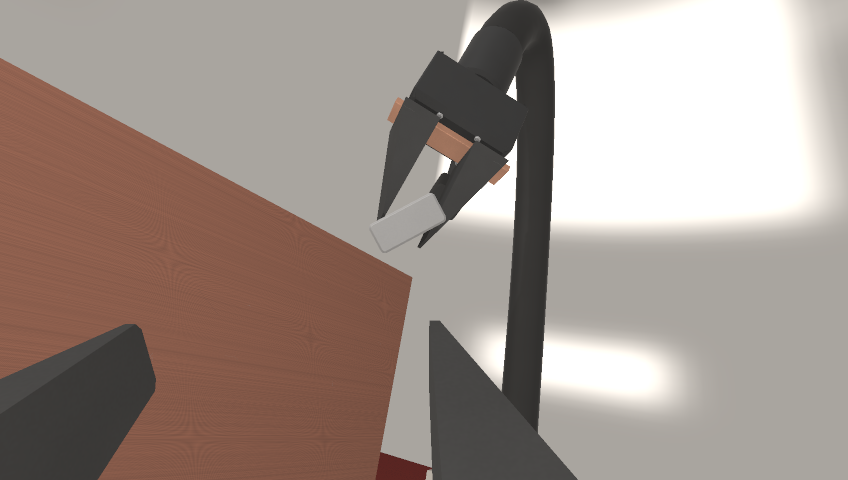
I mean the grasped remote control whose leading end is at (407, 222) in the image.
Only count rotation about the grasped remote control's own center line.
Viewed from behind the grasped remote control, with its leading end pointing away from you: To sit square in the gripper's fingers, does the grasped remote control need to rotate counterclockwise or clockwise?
clockwise
